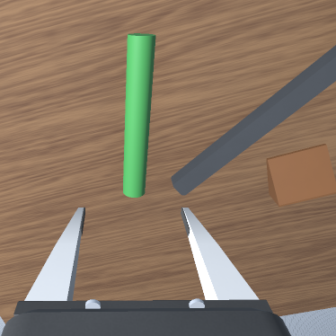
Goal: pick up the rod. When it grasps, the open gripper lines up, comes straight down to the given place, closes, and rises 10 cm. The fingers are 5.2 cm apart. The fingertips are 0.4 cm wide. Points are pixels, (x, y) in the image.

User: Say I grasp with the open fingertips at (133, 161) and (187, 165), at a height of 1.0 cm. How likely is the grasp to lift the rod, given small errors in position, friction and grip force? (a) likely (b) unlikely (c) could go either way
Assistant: b
